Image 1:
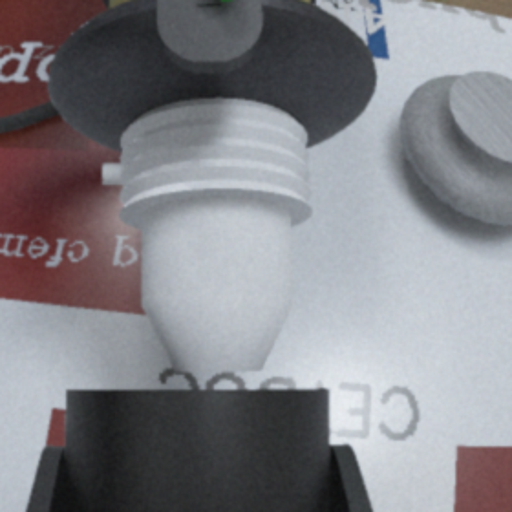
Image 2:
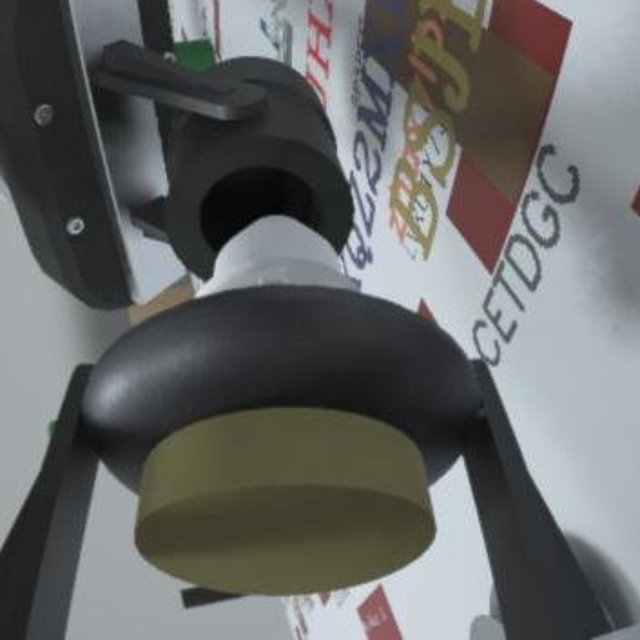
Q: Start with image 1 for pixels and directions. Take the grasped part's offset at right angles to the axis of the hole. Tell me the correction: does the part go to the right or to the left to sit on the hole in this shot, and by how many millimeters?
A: To the left, 3.2 millimeters

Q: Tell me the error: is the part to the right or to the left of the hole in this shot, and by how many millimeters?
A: To the right, 3.2 millimeters

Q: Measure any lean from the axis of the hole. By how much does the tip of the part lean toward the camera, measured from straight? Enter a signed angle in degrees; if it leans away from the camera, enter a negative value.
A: -4.1°

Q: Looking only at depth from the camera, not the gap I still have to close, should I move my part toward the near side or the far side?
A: Toward the near side.

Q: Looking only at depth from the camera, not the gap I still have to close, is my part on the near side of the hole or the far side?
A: It's on the far side.
